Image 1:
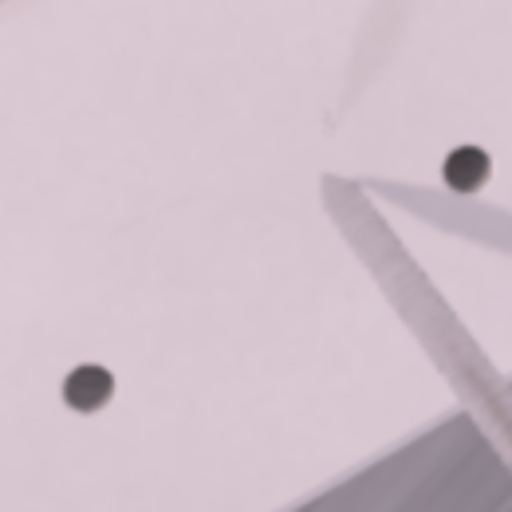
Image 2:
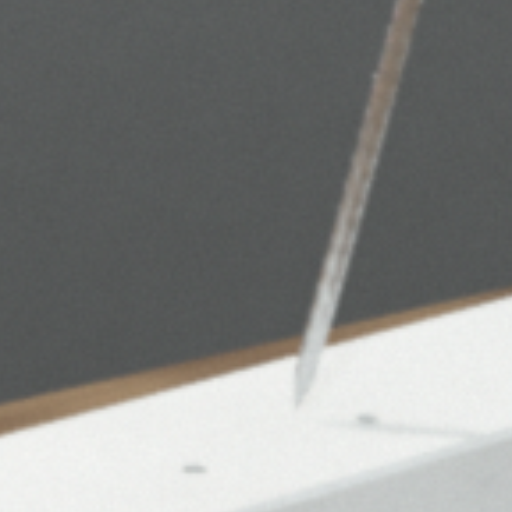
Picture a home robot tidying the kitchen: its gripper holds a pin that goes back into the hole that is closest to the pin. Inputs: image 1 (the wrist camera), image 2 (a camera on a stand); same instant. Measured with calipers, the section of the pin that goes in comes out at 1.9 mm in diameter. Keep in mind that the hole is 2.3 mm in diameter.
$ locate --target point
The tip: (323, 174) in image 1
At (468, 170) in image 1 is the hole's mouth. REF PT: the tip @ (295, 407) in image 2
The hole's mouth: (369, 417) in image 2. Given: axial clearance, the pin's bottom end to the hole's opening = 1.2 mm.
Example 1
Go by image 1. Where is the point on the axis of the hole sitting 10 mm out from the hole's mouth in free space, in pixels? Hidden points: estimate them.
(491, 223)

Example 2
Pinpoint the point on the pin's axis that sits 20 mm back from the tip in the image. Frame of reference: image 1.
(460, 360)

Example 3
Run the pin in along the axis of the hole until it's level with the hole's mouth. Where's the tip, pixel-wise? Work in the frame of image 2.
(295, 420)

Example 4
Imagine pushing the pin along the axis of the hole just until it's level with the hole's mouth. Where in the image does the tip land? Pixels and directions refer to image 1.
(321, 168)

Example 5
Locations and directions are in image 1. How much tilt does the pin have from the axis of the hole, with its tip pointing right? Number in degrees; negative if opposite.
-12

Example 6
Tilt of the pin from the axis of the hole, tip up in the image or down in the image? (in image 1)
Up

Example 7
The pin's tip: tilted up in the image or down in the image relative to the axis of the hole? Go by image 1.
Up

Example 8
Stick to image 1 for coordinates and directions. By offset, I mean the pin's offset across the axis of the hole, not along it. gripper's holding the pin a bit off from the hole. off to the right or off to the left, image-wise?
to the left

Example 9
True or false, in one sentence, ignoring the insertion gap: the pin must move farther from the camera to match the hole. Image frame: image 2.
True, it must move farther from the camera.

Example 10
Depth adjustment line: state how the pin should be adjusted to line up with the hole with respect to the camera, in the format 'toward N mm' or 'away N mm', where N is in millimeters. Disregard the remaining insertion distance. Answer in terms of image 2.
away 0.8 mm
